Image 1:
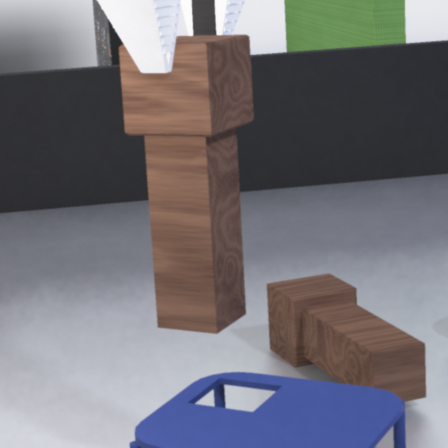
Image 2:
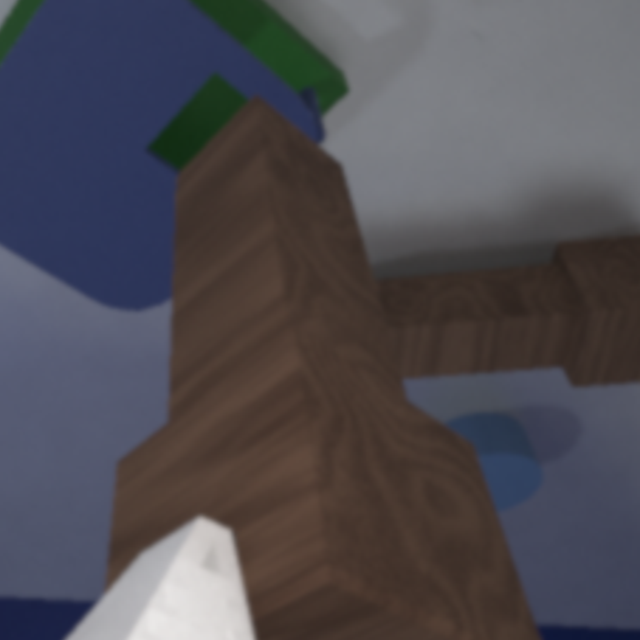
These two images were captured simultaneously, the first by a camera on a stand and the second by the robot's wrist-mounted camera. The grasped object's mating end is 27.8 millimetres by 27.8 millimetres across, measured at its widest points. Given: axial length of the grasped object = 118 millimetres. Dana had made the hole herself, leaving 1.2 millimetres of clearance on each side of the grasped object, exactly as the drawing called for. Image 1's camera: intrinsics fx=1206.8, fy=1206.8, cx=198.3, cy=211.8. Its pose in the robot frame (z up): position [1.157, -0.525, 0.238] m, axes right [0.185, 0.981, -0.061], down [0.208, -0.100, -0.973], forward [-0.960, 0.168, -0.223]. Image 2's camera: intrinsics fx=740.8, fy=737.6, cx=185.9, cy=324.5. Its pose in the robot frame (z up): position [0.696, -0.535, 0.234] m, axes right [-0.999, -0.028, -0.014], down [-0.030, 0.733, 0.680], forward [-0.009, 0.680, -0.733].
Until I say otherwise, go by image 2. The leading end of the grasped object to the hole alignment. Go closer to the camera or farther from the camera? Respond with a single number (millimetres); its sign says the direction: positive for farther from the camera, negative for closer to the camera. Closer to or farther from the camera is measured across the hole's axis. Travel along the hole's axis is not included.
9.6
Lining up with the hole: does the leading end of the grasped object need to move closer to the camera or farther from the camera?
Farther
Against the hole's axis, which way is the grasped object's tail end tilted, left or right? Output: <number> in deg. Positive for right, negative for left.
0
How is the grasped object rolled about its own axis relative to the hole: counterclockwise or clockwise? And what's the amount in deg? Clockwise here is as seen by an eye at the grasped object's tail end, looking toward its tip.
0°
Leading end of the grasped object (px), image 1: [202, 320]
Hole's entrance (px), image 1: [235, 394]
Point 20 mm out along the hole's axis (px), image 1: [232, 349]
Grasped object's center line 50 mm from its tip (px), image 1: [195, 205]
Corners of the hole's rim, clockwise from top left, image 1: [187, 402], [219, 378], [282, 385], [252, 411]
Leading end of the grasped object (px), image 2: [258, 170]
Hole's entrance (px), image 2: [219, 144]
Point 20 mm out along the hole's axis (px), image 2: [221, 183]
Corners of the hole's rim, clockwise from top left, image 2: [214, 71], [297, 138], [224, 208], [143, 150]
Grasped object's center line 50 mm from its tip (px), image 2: [275, 311]
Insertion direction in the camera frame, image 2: [0.01, -0.68, 0.73]
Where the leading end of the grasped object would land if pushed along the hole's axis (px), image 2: [251, 109]
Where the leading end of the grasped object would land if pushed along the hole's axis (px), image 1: [206, 390]
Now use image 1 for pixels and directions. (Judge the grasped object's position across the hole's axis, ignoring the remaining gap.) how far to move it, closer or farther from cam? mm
closer, 5.8 mm
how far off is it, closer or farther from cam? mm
farther, 5.8 mm
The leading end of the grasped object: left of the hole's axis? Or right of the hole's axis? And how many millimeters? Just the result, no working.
Left, 12.1 mm
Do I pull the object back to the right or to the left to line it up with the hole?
right
